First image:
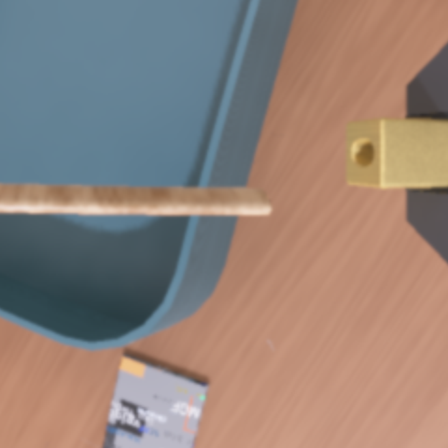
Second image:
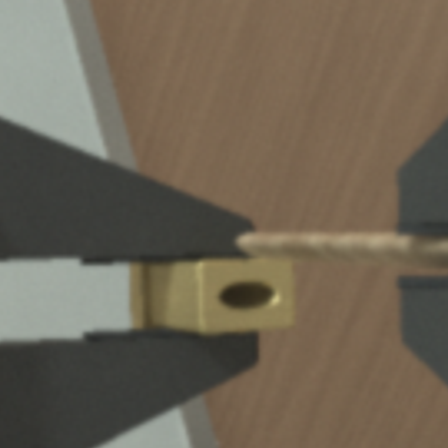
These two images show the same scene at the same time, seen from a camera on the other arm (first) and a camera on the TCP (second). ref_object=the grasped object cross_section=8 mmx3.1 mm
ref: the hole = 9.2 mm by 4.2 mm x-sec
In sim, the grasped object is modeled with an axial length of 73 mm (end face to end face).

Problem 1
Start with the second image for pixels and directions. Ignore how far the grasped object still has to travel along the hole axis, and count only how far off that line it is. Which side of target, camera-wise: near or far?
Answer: Near.
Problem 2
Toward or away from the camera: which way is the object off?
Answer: Toward the camera
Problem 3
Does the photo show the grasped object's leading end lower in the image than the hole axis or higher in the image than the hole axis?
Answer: higher
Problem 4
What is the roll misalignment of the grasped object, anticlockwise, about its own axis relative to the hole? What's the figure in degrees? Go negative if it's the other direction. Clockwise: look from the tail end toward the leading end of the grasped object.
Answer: -15
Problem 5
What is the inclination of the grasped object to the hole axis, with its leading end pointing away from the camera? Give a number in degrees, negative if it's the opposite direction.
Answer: 1
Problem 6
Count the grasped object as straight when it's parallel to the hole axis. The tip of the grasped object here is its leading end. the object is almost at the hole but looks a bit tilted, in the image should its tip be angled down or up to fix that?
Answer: its tip should be angled down.
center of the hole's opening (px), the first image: (362, 153)
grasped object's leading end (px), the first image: (264, 201)
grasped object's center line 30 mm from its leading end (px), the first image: (58, 198)
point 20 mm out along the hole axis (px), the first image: (240, 153)
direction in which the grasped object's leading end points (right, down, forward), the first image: [0.94, 0.03, 0.33]
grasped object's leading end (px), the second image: (263, 247)
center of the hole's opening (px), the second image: (248, 295)
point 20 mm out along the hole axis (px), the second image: (304, 298)
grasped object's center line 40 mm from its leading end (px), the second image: (402, 251)
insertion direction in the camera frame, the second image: [-0.37, -0.02, 0.93]
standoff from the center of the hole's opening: 17 mm
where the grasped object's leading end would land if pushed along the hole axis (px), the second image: (217, 249)
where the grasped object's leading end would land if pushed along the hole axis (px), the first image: (373, 198)
